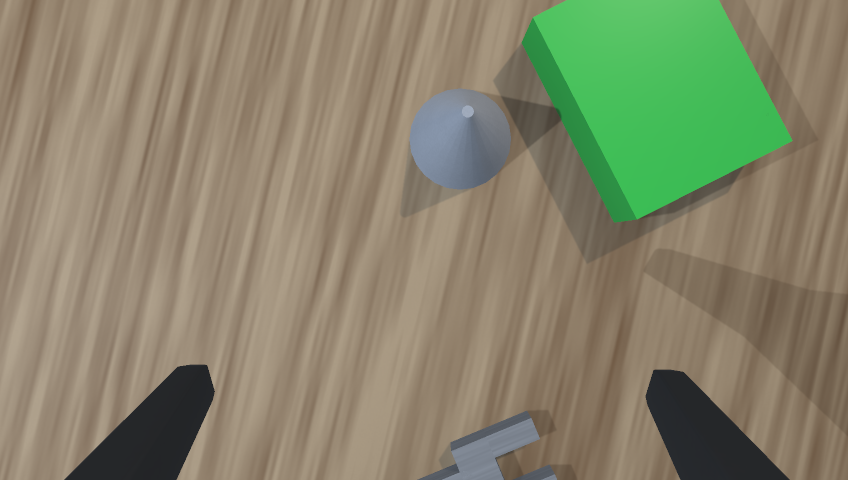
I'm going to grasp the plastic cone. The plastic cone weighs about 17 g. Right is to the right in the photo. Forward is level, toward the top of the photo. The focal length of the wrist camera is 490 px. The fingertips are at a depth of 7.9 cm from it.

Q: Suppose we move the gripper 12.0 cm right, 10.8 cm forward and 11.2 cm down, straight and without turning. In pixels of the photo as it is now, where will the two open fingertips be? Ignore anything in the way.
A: (645, 27) and (828, 27)

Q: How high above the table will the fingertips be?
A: 0.5 cm

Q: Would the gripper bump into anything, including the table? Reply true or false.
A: true
